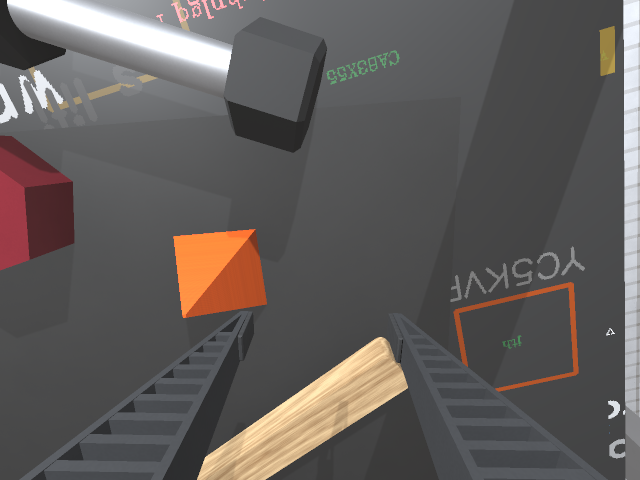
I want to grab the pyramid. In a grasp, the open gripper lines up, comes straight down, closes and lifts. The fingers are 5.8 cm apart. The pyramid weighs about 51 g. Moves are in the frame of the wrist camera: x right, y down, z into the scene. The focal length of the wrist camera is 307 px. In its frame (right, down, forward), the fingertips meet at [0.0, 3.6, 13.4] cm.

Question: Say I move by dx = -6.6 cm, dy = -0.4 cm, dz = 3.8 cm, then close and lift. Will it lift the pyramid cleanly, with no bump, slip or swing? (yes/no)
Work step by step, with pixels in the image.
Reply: Open fingertips: [150, 297] and [253, 298]
Their height above the table: 3.5 cm
Way in: clear.
The fingers overlap it by 2.3 cm from their tips.
Width at the pads: 2.2 cm
Once gripped, the pads press on it about 25° from head-on.
Weight: about 51 g
Center of mass: [214, 280], 0.2 cm horizontally from the middle of where it's gripped
The pads can hold that.
Answer: yes
